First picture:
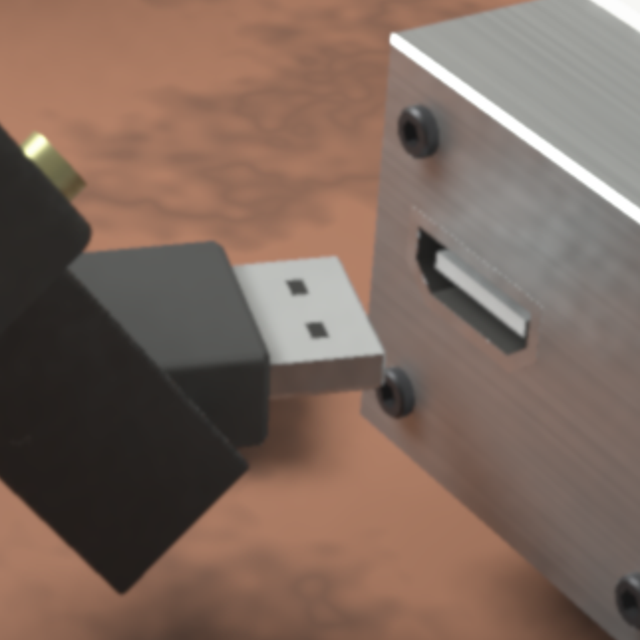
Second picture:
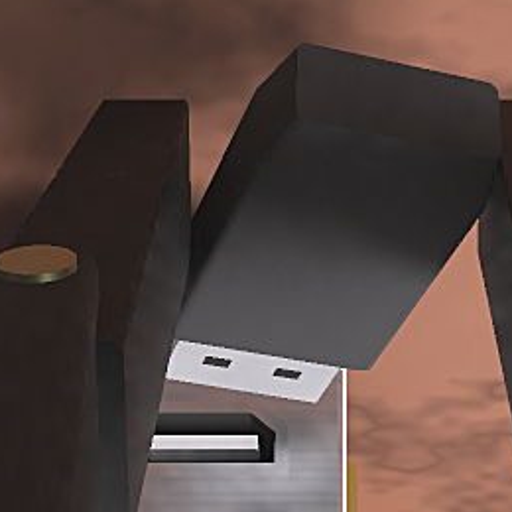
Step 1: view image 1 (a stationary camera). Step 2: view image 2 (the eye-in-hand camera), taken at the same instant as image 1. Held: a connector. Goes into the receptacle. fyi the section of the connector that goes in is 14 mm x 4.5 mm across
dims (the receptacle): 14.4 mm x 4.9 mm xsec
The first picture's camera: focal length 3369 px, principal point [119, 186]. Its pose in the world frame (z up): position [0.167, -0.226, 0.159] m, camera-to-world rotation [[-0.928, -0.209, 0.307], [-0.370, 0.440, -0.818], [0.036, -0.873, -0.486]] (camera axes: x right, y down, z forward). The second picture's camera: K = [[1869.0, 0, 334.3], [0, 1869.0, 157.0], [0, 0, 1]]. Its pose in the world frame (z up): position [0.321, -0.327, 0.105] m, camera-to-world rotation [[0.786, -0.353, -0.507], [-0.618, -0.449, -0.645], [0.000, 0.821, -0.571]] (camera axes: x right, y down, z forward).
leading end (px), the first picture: [361, 328]
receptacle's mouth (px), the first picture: [471, 296]
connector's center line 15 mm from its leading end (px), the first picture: [165, 347]
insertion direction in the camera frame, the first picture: [0.86, -0.22, 0.45]
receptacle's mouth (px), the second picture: [194, 437]
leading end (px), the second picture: [238, 368]
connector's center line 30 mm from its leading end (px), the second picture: [354, 176]
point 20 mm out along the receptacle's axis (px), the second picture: [178, 325]
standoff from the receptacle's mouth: 7 mm
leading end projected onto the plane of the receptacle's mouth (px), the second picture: [241, 405]
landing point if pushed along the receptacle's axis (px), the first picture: [436, 307]
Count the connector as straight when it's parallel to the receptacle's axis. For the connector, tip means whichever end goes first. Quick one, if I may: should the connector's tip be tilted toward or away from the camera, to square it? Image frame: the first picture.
Away
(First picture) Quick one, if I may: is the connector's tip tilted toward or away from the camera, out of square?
Toward
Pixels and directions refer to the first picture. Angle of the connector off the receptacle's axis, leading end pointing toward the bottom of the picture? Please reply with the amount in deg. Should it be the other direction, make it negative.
10.0
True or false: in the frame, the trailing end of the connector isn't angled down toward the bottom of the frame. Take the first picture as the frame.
True
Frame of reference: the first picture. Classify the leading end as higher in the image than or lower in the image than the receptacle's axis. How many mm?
0 mm
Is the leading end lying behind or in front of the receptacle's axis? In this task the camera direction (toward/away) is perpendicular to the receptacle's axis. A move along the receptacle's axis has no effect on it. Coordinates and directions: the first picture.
behind
